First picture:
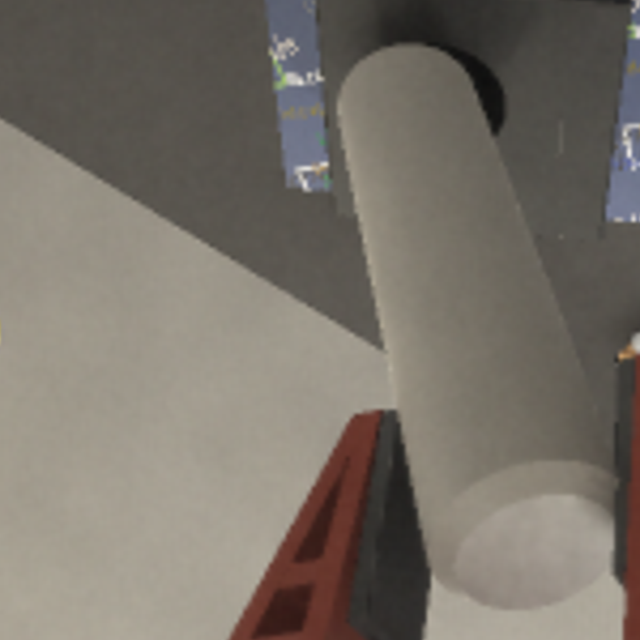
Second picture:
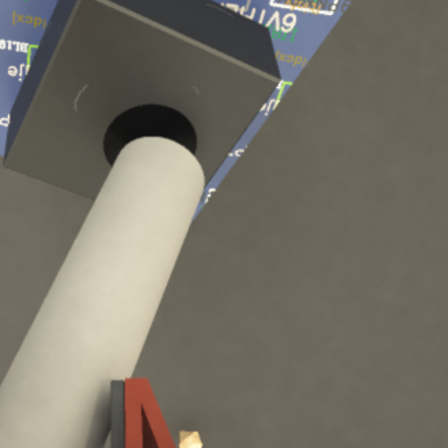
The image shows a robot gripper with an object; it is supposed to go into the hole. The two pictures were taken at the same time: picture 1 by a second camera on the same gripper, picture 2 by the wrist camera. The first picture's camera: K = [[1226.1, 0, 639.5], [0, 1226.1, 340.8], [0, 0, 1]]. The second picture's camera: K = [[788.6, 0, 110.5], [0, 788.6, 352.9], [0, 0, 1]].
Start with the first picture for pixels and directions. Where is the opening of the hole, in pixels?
[437, 102]

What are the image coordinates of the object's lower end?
[406, 101]

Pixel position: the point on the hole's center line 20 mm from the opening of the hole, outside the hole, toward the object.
[417, 196]

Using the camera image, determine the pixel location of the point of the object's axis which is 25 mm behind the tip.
[435, 201]

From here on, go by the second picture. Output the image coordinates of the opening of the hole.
[150, 145]

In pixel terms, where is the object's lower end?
[162, 170]

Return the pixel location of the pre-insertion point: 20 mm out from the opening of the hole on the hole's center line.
[153, 211]

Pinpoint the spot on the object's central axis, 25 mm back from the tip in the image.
[125, 253]

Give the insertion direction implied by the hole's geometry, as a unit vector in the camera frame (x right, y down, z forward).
[0.00, -0.78, 0.63]

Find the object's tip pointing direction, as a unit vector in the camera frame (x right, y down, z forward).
[0.31, -0.74, 0.59]

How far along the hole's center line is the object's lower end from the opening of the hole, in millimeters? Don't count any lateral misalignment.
3.3 mm

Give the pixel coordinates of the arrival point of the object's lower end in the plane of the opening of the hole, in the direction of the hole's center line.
[161, 159]

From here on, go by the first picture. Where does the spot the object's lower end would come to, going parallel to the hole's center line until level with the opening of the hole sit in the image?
[409, 86]

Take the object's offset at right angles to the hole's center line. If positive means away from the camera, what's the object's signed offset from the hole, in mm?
-1.4 mm

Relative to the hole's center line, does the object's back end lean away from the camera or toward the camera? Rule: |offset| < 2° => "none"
Toward

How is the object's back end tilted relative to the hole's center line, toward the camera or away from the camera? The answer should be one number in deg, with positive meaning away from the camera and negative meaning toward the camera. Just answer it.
-11

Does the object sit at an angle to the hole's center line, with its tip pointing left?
Yes

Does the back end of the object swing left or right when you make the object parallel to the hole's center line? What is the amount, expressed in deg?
Left, 14°

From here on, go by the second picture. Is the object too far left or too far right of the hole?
right

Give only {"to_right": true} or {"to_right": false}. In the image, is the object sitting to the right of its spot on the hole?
{"to_right": true}

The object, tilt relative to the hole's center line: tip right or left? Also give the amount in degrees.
Right, 18°
